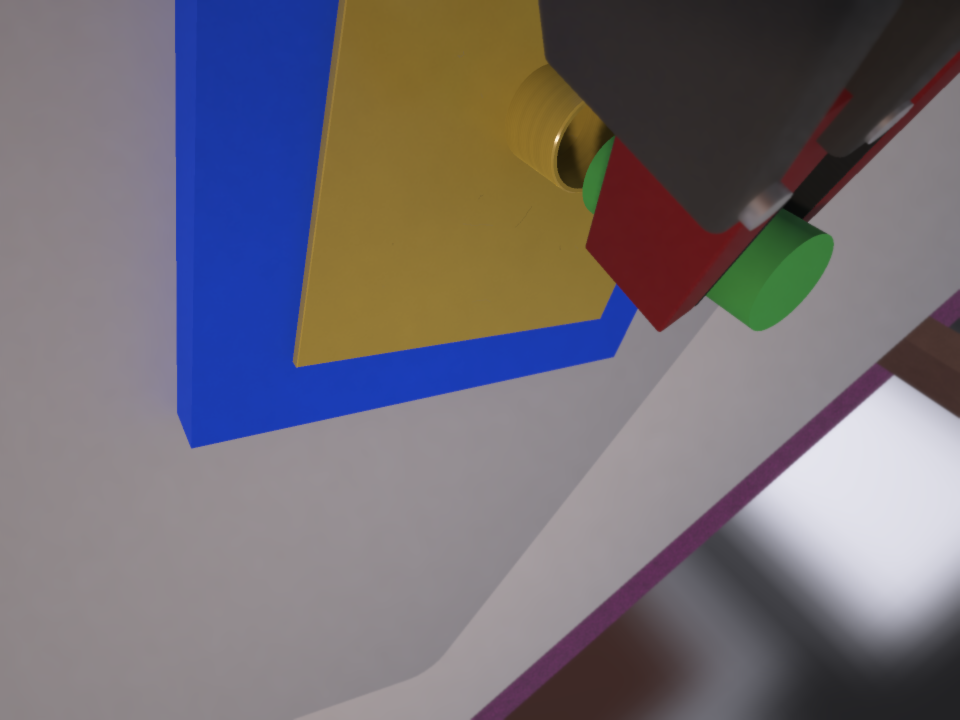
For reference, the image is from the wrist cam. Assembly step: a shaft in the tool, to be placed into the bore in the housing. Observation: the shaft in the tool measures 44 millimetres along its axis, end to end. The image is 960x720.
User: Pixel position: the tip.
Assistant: (618, 173)

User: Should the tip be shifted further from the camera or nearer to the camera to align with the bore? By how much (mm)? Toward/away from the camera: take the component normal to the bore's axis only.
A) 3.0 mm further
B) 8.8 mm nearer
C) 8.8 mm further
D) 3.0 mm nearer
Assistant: D

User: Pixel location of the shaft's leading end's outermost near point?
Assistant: (593, 158)

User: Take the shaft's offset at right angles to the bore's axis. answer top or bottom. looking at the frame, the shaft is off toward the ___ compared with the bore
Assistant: bottom

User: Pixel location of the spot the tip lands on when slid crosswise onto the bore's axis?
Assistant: (617, 159)

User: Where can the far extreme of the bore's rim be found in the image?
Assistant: (618, 160)

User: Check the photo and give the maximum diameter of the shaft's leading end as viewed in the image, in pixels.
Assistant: 98

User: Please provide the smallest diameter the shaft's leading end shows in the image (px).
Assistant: 55

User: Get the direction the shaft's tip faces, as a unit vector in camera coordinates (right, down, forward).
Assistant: [-0.54, -0.61, 0.58]

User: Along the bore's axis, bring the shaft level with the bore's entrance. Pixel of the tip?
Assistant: (596, 158)

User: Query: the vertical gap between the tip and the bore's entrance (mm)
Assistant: 7.5

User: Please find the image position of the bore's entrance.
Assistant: (594, 144)

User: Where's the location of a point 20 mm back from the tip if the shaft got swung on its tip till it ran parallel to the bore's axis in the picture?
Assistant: (687, 217)

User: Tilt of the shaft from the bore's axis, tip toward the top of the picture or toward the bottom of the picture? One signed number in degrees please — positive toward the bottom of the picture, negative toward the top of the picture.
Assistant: 0

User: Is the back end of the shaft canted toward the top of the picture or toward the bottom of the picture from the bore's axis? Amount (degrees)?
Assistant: 0 degrees
